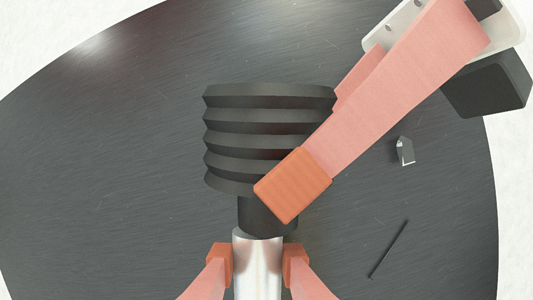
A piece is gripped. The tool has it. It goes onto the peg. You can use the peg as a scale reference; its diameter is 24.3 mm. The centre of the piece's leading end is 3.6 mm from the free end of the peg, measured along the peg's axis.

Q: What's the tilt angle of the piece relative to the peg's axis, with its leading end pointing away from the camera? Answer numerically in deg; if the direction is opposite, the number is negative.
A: +8.6
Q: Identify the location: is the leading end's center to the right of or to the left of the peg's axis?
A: right
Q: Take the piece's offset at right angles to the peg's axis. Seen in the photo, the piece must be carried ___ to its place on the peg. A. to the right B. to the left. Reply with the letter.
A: B
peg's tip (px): (257, 231)
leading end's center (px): (267, 223)
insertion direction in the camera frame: [-0.01, 1.00, 0.03]
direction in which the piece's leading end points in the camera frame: [-0.01, 0.98, 0.18]
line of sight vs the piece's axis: 63.9°
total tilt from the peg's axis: 8.6°
